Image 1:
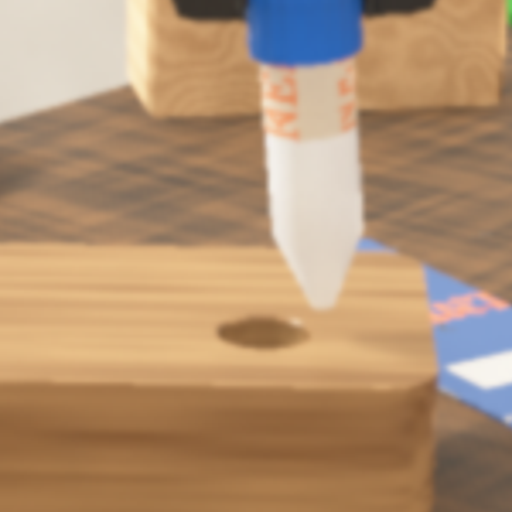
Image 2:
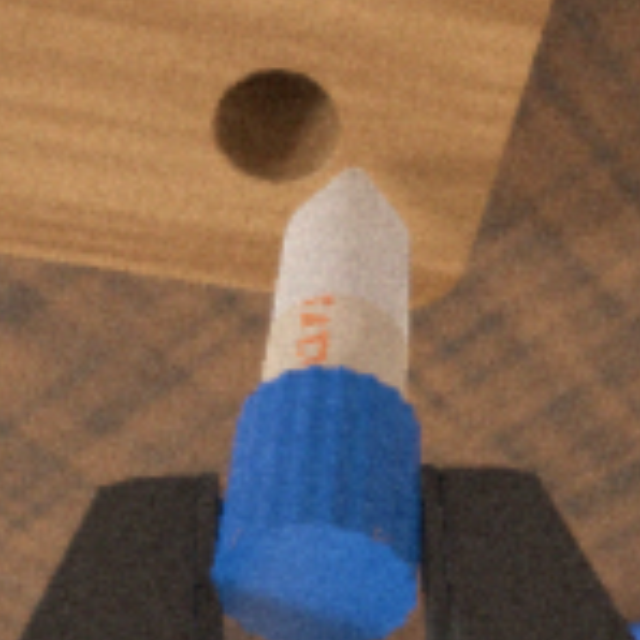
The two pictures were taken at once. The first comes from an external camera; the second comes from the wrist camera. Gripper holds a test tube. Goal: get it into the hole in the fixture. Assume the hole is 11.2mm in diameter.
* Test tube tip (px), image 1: (323, 304)
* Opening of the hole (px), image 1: (264, 332)
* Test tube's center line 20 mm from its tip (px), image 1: (312, 146)
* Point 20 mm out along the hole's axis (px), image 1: (267, 173)
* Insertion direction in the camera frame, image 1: [0.00, 0.94, 0.35]
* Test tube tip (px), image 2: (354, 180)
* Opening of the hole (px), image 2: (278, 129)
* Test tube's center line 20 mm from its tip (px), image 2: (340, 327)
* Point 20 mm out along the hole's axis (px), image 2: (278, 263)
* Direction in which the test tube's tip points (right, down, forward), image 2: [0.04, -0.73, 0.68]
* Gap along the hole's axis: 4 mm
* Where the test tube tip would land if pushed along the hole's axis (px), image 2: (352, 155)
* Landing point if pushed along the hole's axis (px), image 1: (322, 337)
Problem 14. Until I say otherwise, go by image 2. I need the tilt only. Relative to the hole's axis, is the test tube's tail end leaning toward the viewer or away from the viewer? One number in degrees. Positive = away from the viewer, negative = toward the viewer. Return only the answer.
1
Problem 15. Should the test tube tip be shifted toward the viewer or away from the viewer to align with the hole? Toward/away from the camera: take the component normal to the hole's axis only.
Toward
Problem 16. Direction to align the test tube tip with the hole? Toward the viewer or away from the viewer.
Toward
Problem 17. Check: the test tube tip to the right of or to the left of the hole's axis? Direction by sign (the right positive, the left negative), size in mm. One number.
6
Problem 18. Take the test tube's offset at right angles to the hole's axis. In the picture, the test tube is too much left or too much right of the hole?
Too much right
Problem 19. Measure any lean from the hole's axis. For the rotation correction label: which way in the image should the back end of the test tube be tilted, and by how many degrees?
Right, 6°
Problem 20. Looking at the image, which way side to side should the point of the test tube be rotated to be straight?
Left
